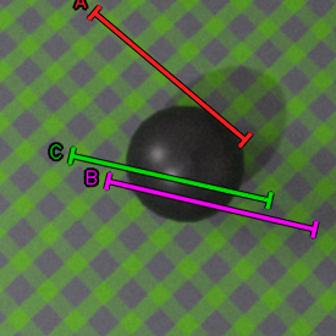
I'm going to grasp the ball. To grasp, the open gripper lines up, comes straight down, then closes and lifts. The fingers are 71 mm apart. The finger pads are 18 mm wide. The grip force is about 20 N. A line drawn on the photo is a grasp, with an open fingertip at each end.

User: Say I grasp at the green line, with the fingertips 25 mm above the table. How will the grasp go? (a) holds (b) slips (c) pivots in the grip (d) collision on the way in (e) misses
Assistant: a
